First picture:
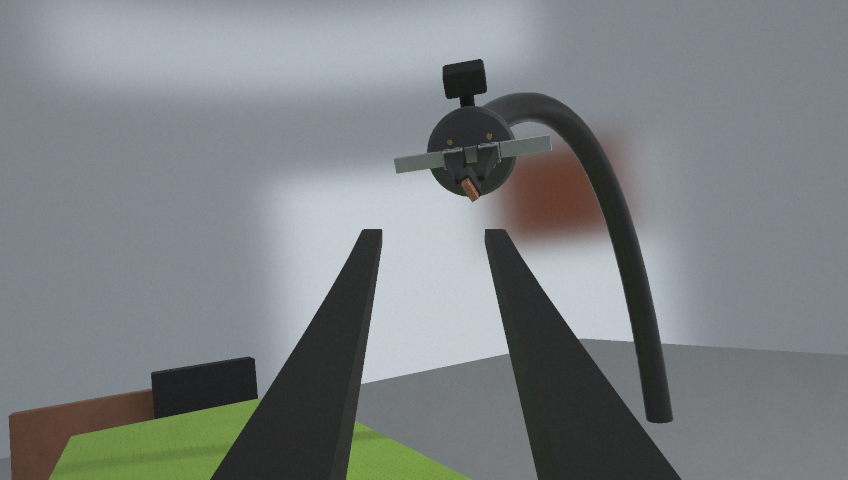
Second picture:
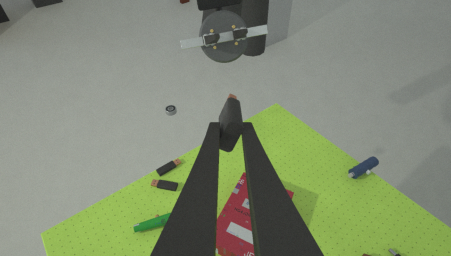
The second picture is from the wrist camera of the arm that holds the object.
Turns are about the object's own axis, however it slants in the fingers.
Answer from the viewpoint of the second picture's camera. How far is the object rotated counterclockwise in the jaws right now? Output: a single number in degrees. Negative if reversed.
-24
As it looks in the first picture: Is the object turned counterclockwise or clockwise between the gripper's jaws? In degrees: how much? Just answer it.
24° counterclockwise
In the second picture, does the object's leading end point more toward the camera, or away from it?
Away
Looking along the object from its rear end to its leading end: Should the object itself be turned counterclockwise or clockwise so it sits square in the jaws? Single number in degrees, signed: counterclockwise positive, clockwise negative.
24
